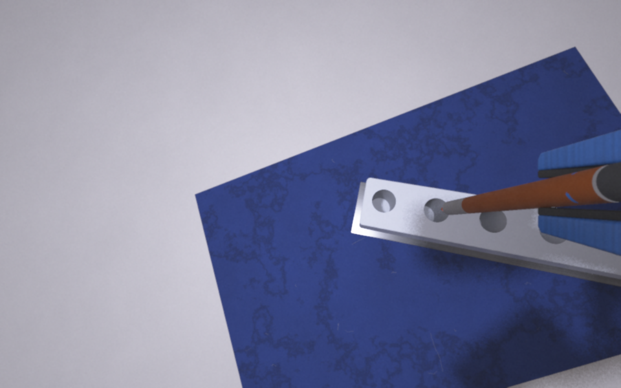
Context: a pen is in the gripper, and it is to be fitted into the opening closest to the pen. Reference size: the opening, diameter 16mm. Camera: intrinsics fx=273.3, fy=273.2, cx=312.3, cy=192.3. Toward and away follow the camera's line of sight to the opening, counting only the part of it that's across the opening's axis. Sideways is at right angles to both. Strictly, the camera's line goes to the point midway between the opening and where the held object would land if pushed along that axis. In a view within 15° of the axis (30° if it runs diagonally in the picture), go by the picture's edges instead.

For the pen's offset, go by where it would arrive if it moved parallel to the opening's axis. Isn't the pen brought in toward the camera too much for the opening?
No
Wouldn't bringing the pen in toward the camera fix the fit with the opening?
Yes
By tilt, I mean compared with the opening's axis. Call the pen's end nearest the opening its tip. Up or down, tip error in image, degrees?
Up 4°
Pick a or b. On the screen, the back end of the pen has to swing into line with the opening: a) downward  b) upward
b
